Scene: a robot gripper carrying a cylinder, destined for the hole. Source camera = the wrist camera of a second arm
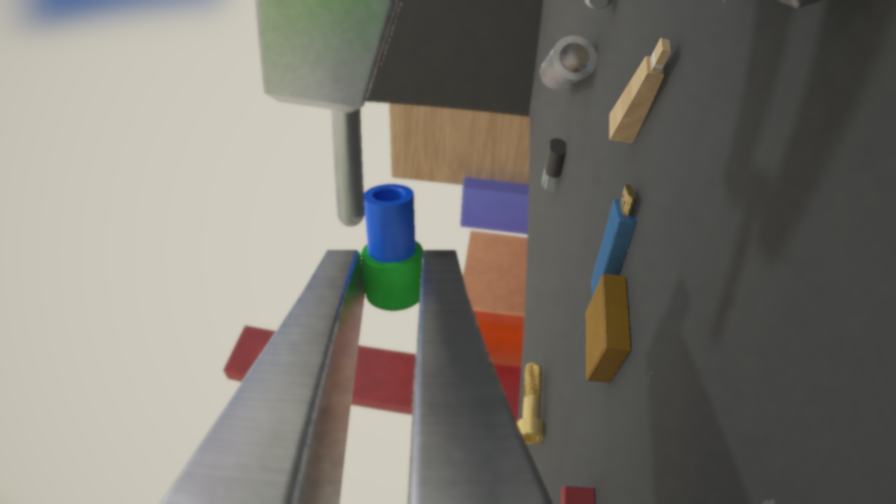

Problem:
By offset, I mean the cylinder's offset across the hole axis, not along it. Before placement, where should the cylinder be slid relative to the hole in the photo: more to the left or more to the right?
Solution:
It should be slid more to the right.
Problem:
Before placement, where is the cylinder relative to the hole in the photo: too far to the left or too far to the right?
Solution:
It's too far to the left.
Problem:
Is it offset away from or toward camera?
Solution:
Toward
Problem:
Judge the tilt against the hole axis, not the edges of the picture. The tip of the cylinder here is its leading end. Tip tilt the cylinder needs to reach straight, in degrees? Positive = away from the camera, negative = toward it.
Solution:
+12°
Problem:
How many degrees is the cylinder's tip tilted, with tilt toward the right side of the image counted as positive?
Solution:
-2°
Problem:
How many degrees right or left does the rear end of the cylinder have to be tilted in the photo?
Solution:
2° left.
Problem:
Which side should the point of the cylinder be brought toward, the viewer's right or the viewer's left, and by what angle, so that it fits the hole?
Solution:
The viewer's right, 2°
